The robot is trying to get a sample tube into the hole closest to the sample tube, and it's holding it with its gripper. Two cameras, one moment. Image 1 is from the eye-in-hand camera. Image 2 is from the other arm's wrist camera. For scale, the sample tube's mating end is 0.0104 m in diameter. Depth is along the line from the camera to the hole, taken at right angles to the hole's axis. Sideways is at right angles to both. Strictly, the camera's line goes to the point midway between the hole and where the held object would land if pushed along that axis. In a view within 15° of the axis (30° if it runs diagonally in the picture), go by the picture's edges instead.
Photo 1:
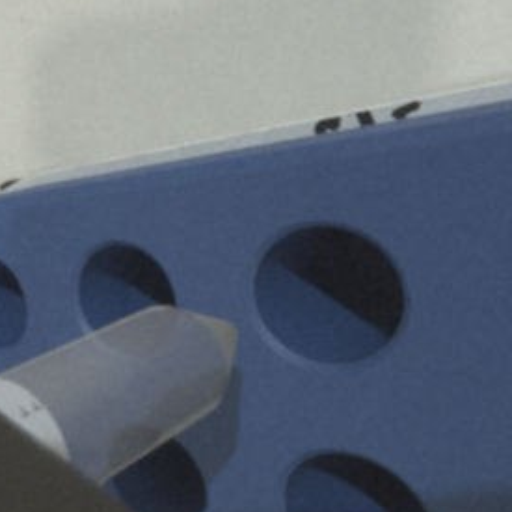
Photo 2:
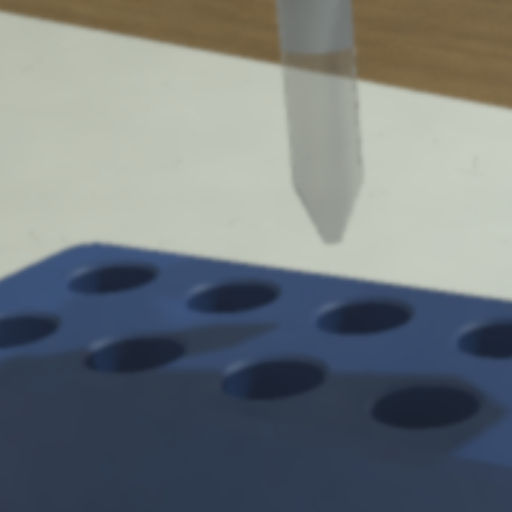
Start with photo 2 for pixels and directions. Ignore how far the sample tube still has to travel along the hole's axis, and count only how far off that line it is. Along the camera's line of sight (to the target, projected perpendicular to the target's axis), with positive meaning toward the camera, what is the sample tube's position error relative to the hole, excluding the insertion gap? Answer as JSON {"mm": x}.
{"mm": -1.7}
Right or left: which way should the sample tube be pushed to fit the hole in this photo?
It should be pushed to the right.
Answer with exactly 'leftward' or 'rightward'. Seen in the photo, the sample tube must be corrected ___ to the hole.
rightward
